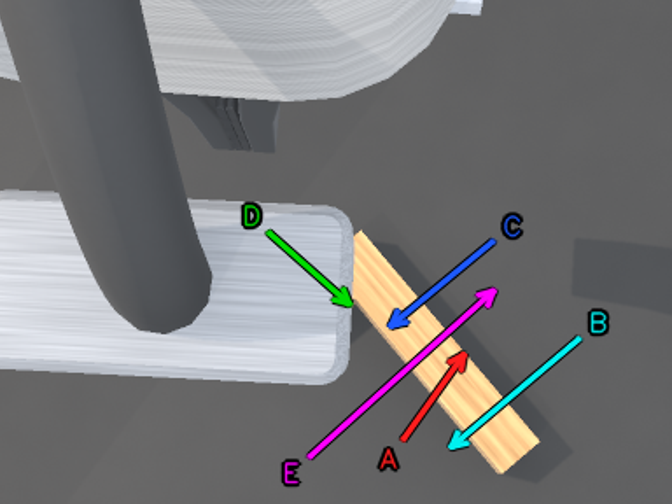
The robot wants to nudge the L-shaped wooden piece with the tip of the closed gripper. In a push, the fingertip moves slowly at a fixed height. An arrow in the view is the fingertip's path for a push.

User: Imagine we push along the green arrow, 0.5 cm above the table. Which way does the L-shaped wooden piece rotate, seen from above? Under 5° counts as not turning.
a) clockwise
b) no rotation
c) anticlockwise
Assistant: b
